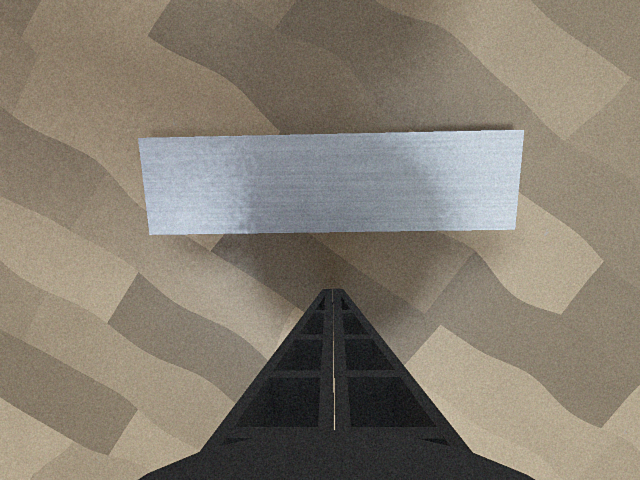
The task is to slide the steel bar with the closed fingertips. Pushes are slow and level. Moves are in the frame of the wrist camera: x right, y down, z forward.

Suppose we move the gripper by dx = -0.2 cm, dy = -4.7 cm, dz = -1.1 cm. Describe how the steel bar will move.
It slides along with almost no turn.

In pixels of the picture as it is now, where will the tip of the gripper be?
[328, 178]

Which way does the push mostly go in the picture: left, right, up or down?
up

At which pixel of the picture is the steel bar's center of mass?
[329, 182]

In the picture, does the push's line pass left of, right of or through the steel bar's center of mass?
Through it

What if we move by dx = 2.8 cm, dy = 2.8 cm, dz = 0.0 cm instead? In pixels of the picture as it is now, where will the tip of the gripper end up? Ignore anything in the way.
[400, 359]

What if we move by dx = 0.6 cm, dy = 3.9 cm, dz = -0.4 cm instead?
[346, 389]

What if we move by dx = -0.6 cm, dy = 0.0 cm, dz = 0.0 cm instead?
[318, 294]
